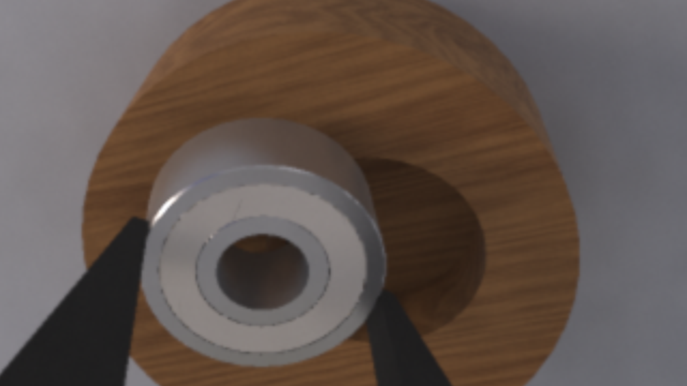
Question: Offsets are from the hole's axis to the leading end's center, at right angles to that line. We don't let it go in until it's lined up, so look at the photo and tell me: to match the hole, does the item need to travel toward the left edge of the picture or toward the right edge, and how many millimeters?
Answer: Toward the right edge, 20.8 mm
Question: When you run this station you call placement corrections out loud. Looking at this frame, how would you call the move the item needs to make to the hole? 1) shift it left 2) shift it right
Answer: 2
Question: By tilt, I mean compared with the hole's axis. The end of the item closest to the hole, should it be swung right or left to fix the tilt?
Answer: It should be swung right.
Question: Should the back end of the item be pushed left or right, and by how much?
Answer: Left, 9°
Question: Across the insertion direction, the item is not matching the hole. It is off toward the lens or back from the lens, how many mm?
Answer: Toward the lens, 7.3 mm.
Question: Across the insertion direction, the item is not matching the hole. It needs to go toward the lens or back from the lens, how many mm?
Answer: Back from the lens, 7.3 mm.
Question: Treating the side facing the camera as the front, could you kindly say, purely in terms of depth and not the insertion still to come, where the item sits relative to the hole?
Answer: In front of it
